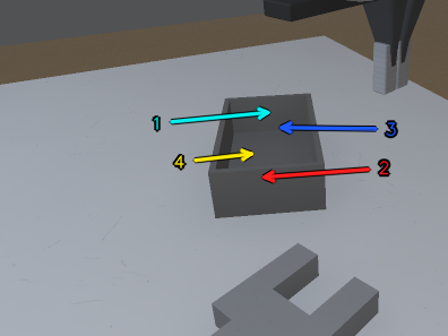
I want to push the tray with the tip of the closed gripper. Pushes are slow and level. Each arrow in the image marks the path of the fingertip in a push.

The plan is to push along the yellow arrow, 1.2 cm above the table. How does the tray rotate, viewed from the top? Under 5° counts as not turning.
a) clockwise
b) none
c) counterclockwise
b
